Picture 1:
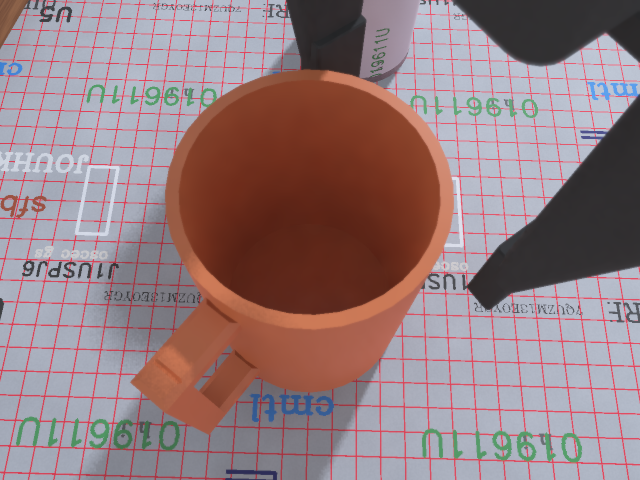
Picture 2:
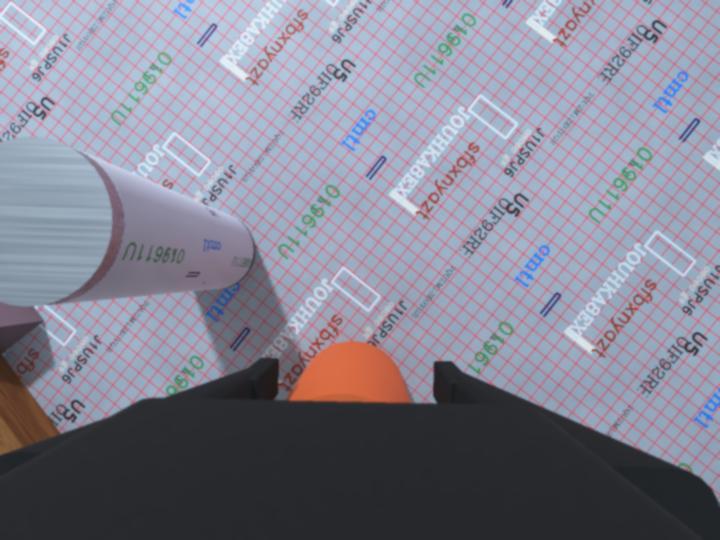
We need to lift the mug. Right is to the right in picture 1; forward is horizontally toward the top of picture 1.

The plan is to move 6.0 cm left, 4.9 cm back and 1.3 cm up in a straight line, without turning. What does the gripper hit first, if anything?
The mug
